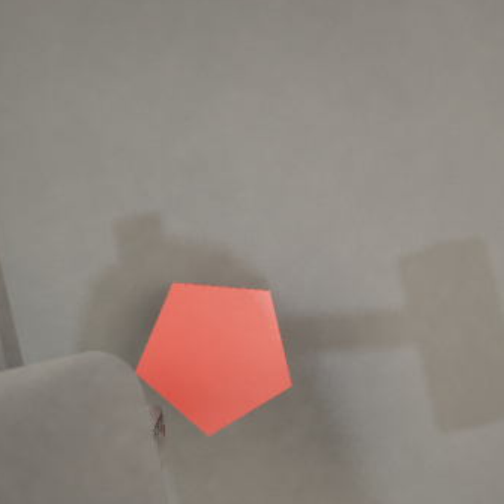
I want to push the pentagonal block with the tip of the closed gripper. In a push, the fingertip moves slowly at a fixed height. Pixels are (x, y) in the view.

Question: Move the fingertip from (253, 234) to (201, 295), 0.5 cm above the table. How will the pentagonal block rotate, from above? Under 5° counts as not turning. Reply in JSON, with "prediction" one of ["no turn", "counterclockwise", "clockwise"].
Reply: {"prediction": "counterclockwise"}
